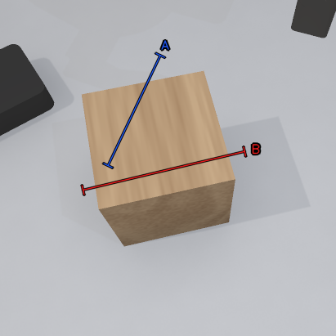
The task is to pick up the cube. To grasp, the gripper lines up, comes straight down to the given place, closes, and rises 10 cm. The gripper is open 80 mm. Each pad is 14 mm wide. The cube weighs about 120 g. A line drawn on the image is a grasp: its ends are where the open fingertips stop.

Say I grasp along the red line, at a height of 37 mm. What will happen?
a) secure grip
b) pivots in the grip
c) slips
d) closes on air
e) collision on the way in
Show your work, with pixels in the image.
Open fingertips: (83, 190) and (244, 151)
Way in: clear.
The fingers overlap it by 21 mm from their tips.
Width at the pads: 58 mm
Once gripped, the pads press on it head-on.
Weight: about 120 g
Center of mass: (161, 163), 8 mm horizontally from the middle of where it's gripped
The pads can hold that.
Answer: a
